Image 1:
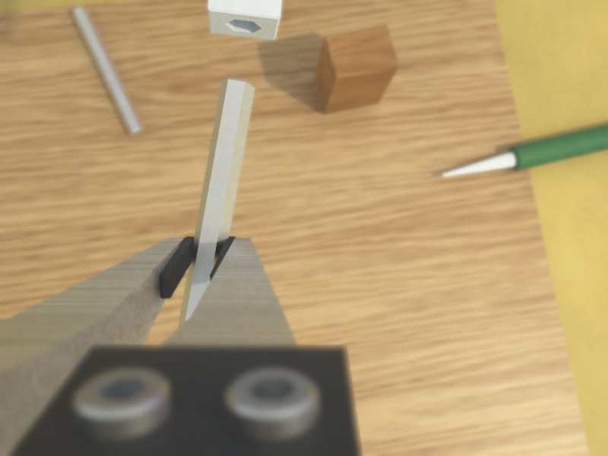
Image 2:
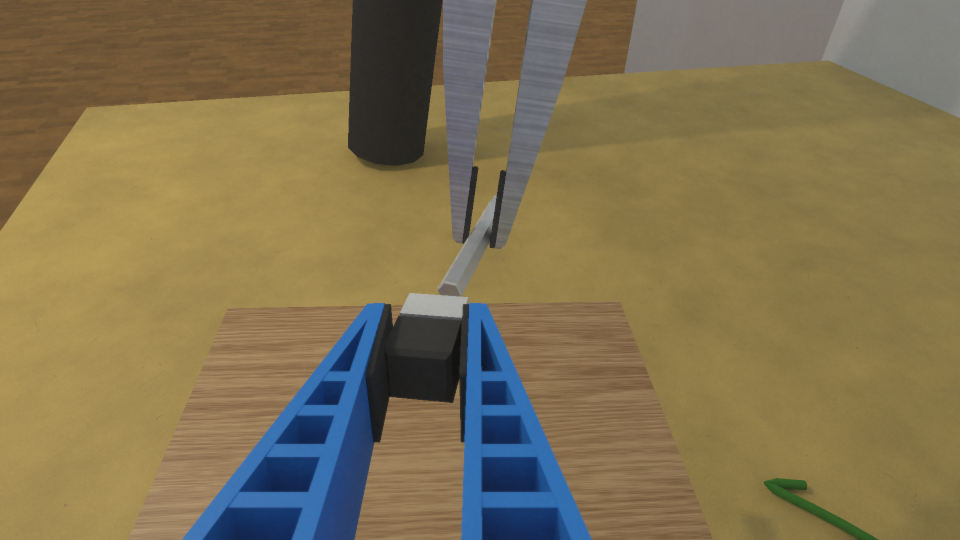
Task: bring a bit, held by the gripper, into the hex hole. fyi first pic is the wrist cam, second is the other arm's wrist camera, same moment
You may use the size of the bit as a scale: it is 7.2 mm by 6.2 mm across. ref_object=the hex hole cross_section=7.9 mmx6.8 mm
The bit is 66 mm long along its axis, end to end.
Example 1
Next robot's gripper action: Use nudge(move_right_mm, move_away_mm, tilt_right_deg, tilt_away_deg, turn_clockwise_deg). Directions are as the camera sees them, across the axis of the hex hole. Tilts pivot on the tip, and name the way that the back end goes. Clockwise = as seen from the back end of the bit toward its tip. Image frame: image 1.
nudge(0.1, 0.0, 6, 0, 7)
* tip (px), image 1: [238, 82]
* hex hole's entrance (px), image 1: [243, 26]
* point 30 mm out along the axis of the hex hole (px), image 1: [232, 167]
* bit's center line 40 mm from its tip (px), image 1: [205, 270]
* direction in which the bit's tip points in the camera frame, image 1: [0.17, -0.98, 0.04]
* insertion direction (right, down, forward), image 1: [0.07, -1.00, 0.03]
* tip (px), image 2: [449, 292]
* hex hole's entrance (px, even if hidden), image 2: [439, 317]
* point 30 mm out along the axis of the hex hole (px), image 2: [460, 262]
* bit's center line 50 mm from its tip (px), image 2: [489, 220]
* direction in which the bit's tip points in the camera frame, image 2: [-0.23, 0.46, -0.86]
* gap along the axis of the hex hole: 12.1 mm
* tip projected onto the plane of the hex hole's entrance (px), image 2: [440, 317]
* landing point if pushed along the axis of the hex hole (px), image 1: [243, 26]
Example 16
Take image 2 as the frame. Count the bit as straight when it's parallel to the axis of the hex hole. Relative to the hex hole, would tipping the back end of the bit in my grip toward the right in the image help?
No
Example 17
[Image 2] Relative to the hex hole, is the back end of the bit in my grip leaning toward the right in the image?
Yes
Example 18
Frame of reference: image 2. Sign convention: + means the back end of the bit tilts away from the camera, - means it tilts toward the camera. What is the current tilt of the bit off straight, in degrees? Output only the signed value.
-2
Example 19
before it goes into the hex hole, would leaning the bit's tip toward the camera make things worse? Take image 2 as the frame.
no
